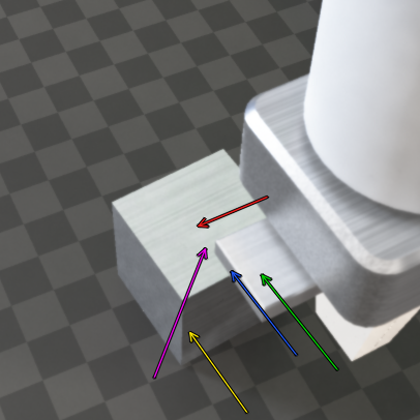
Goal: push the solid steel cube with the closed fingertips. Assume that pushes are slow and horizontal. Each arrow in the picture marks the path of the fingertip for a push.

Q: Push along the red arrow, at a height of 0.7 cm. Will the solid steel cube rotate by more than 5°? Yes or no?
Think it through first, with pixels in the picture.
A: The push goes from (267, 196) to (198, 225).
In the picture, it goes mostly left.
The center of mass is at (202, 257). Projected to the push's height, it's at (200, 280).
The push's line passes above the center of mass.
Pushing left, above the center of mass, turns it counterclockwise.
Answer: Yes
